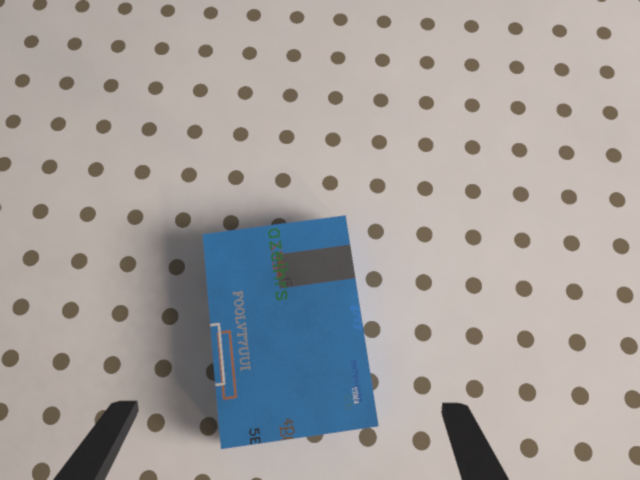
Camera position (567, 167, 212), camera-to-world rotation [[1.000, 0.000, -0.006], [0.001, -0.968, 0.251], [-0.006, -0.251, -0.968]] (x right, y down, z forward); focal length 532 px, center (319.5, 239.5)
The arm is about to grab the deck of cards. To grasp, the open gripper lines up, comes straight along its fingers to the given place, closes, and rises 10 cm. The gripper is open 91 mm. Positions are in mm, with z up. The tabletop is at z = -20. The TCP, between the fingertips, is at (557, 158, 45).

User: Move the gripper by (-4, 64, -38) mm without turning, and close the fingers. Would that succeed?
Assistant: No.

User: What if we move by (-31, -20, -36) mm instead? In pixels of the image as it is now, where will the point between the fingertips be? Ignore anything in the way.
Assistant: (208, 460)

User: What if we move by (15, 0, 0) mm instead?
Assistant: (340, 406)

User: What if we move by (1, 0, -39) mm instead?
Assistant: (298, 401)
